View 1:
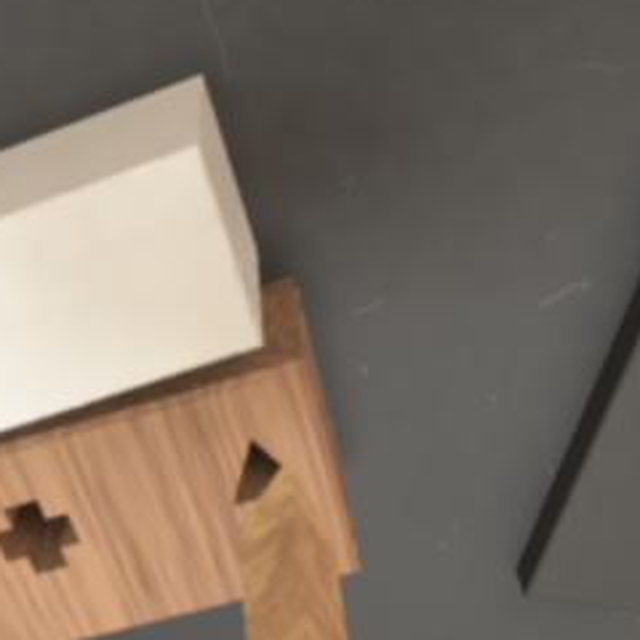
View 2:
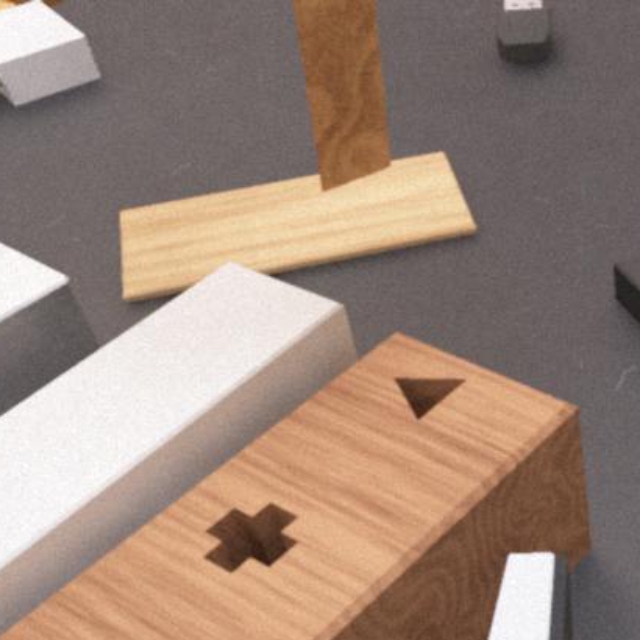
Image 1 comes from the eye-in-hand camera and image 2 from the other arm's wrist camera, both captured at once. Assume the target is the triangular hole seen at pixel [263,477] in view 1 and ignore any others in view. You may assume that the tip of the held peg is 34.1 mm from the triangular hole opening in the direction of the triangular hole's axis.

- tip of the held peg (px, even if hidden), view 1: (285, 499)
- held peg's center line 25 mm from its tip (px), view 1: (299, 635)
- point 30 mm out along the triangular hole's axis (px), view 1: (269, 581)
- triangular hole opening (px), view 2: (426, 392)
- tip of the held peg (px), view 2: (345, 170)
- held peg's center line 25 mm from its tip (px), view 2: (325, 18)
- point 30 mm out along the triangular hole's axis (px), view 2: (393, 238)
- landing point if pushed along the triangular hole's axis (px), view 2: (386, 346)
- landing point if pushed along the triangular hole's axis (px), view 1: (275, 386)
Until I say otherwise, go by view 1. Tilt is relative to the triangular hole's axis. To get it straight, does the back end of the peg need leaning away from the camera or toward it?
Toward the camera
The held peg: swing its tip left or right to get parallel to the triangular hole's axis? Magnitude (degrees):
right, 1°
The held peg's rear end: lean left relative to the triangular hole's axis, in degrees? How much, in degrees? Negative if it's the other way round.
-1
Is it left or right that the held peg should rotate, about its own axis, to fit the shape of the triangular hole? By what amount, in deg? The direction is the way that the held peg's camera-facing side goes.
left, 17°
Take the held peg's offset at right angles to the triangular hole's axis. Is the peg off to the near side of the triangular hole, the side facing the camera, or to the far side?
near
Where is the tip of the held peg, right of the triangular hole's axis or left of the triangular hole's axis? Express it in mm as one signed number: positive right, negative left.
3
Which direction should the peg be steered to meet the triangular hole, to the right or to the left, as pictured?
It should be steered to the left.
